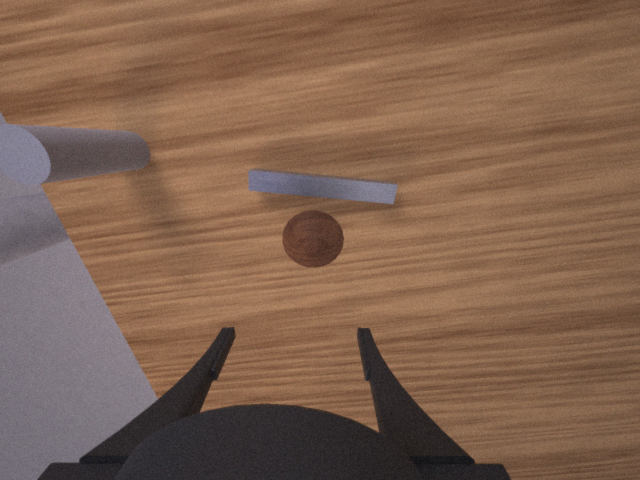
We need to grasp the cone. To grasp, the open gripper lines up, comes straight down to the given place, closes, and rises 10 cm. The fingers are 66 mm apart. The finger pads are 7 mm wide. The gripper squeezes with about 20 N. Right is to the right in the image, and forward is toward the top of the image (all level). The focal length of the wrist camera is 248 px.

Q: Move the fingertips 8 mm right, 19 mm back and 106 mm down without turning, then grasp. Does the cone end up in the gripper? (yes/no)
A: no
